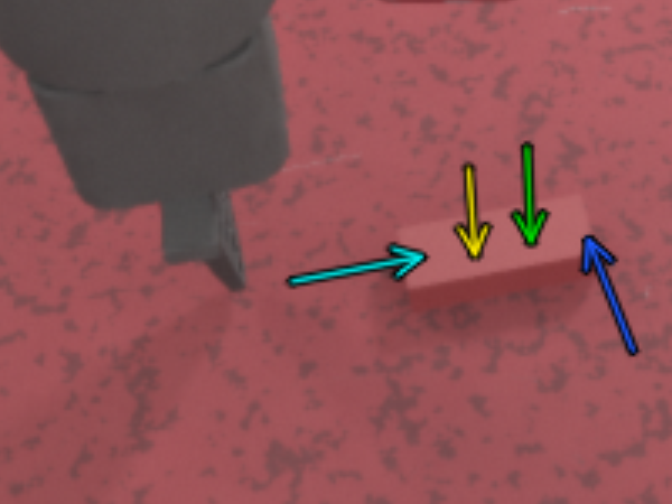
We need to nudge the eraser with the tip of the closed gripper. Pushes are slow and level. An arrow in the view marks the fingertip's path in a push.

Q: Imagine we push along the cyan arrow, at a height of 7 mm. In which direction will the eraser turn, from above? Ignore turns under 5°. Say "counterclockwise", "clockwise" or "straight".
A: straight
